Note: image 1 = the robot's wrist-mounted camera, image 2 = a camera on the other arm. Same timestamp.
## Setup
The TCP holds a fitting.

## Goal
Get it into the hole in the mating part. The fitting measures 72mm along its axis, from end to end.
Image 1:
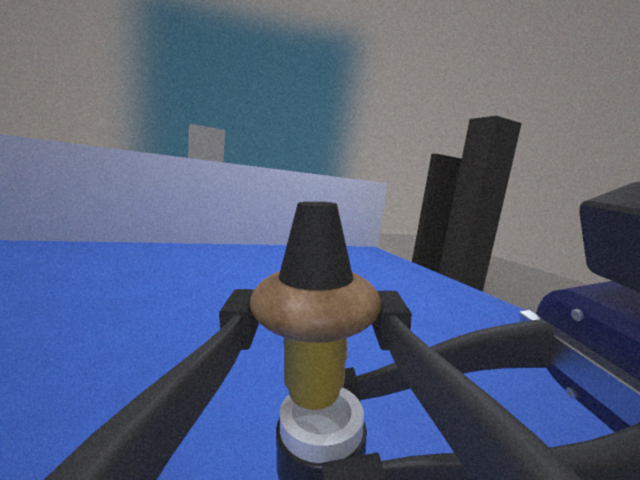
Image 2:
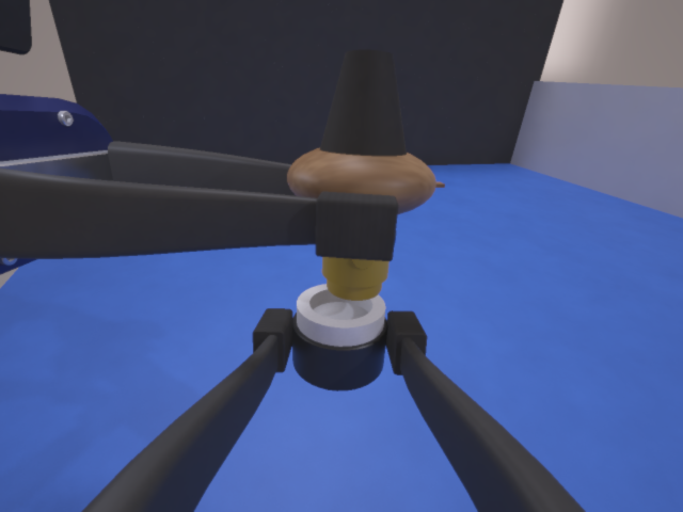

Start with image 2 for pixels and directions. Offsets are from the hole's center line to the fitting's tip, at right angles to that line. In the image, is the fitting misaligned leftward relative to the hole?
No
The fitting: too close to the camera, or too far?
Too far
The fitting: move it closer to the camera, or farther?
Closer
